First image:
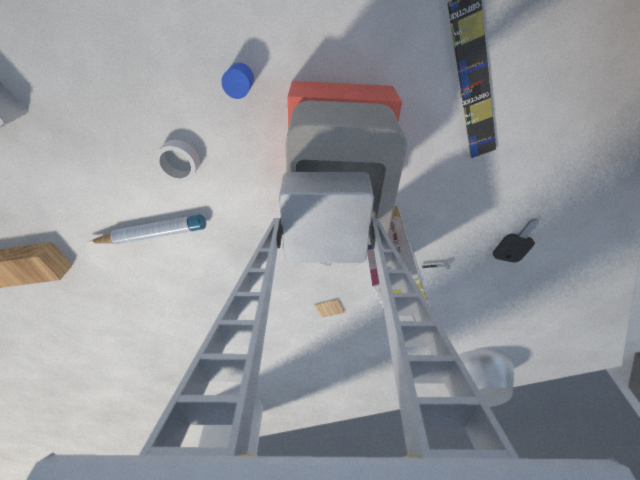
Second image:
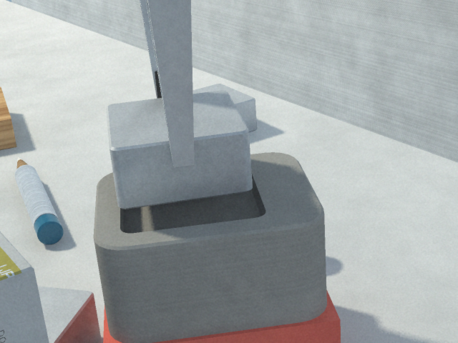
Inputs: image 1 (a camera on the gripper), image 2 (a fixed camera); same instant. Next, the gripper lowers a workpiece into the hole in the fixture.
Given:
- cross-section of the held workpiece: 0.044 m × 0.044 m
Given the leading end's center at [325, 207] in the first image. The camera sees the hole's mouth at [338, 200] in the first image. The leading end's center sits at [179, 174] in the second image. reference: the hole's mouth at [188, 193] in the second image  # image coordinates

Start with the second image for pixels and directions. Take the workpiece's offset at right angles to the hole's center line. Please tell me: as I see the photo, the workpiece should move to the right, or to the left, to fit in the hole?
To the right
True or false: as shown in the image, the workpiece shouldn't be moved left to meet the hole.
True
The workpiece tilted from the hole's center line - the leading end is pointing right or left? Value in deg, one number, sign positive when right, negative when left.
0
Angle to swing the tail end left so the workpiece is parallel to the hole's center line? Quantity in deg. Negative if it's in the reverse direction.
0
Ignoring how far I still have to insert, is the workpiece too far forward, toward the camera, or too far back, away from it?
It's too far back.
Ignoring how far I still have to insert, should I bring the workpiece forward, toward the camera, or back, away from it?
I should bring it forward.
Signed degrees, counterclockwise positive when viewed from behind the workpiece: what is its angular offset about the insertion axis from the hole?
+2
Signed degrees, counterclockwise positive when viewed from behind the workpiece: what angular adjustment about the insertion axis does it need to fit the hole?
-2
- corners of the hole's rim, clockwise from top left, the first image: [295, 159], [387, 163], [373, 234], [296, 231]
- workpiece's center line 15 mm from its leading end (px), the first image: [325, 223]
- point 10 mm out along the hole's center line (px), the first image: [338, 210]
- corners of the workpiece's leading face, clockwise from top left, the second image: [115, 159], [229, 144], [251, 191], [120, 210]
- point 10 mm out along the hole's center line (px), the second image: [186, 167]
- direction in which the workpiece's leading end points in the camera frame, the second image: [0.07, 0.91, 0.41]
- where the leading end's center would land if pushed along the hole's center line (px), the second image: [180, 186]
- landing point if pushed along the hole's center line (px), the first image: [325, 202]
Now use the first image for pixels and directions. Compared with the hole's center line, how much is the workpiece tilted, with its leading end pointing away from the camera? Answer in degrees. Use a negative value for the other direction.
0
